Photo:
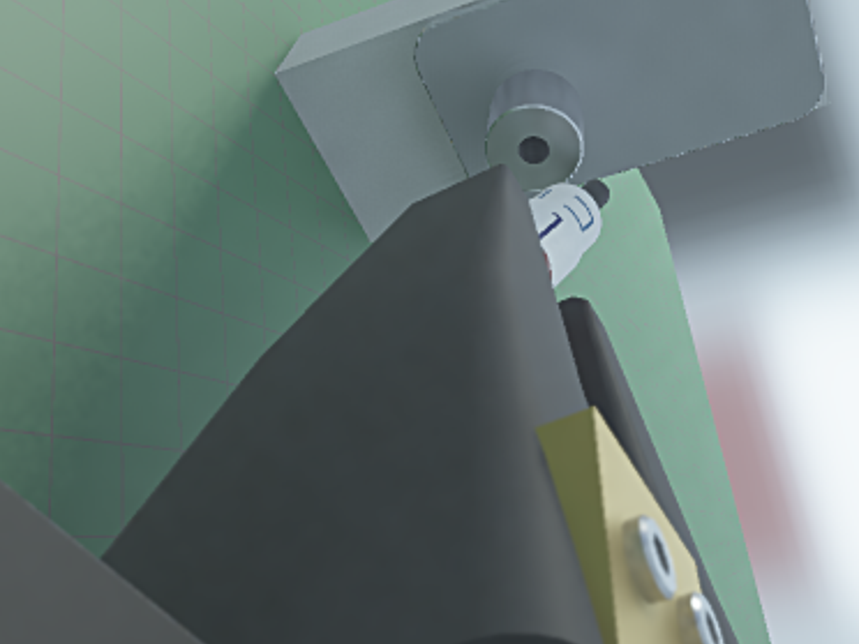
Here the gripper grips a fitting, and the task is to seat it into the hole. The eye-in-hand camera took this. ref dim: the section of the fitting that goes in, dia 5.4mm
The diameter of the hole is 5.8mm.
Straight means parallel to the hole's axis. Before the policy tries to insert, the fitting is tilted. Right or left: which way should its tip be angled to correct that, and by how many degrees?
Left, 21.6 degrees
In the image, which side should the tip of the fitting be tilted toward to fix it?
Left
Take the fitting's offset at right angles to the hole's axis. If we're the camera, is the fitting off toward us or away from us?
away from us
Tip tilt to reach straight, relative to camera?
13.0° toward the camera.
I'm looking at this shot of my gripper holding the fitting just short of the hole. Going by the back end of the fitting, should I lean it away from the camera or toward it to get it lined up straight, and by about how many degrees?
Away from the camera, 13.0°
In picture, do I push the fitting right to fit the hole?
No
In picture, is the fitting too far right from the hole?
Yes
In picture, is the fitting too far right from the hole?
Yes
